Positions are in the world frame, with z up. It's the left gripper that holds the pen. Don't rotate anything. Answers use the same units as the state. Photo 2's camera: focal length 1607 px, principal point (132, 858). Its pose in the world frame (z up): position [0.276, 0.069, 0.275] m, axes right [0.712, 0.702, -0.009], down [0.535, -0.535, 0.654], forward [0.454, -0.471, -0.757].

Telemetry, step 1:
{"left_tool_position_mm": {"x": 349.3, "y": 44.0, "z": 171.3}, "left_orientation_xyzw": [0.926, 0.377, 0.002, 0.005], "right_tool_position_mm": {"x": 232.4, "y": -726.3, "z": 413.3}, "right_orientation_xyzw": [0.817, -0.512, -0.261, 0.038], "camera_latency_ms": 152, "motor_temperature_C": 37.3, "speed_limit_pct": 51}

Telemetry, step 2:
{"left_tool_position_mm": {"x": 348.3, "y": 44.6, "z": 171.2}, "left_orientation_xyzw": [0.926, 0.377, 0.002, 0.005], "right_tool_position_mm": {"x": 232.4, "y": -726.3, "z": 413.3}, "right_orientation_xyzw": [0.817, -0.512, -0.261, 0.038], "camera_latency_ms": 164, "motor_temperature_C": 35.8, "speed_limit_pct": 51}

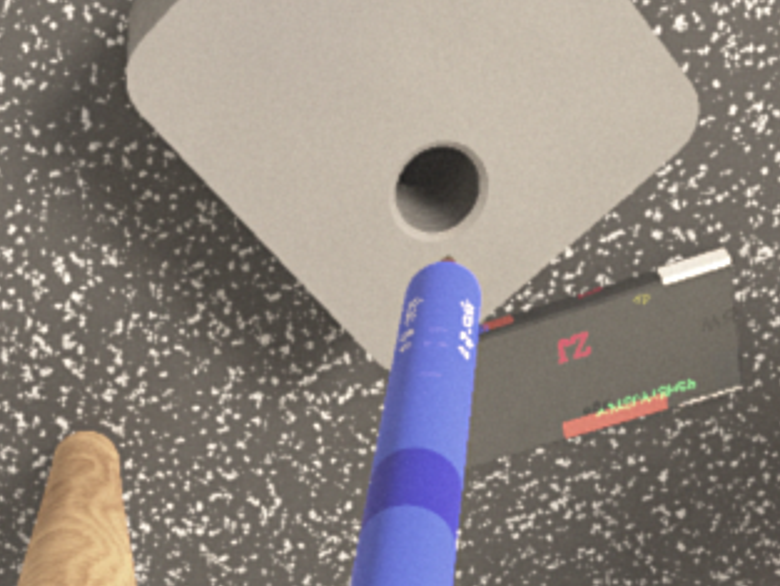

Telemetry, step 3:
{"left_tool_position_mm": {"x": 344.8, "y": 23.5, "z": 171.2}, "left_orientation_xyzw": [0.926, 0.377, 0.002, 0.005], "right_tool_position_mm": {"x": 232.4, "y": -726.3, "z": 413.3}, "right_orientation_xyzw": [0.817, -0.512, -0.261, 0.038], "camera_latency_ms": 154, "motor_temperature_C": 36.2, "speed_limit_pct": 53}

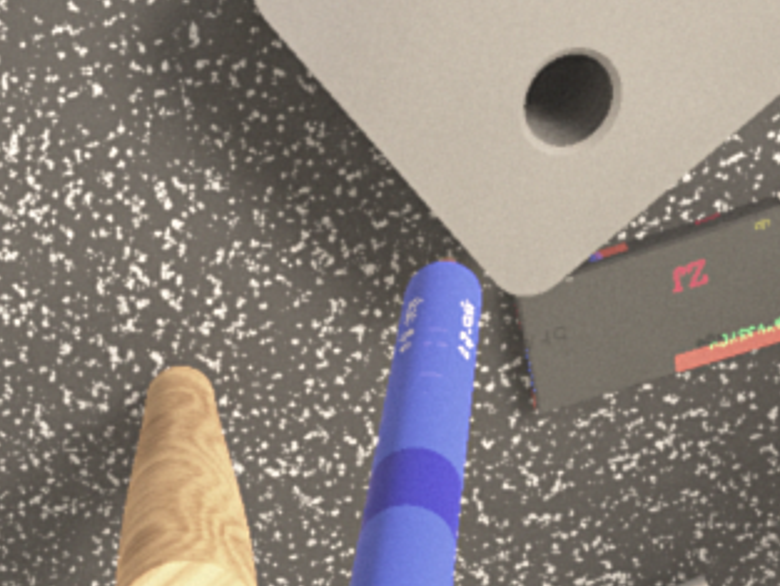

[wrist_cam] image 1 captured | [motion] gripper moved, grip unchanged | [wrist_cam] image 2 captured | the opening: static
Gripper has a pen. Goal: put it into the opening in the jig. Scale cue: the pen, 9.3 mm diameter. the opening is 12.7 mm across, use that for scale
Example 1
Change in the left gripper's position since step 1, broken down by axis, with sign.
{"x": -4.5, "y": -20.5, "z": -0.1}
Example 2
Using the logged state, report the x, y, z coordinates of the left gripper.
{"x": 344.8, "y": 23.5, "z": 171.2}
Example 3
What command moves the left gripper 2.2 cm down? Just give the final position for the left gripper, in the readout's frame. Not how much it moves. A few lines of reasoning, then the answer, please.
Now at {"x": 344.8, "y": 23.5, "z": 171.2}
Move by {"x": 0.0, "y": 0.0, "z": -22.0}
x: 344.8 + 0.0 = 344.8
y: 23.5 + 0.0 = 23.5
z: 171.2 - 22.0 = 149.2
So: {"x": 344.8, "y": 23.5, "z": 149.2}
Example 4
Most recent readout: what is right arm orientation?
[0.817, -0.512, -0.261, 0.038]
